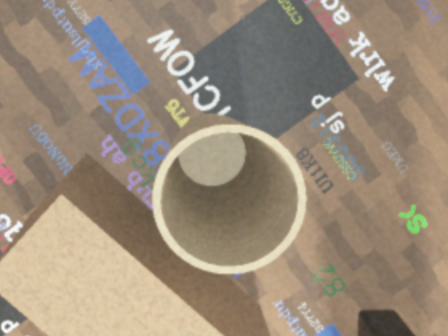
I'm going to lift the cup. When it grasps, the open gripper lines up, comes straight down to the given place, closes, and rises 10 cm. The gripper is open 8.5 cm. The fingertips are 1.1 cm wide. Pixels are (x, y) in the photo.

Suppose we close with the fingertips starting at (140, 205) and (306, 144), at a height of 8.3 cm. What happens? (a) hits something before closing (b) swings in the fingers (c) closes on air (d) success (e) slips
d
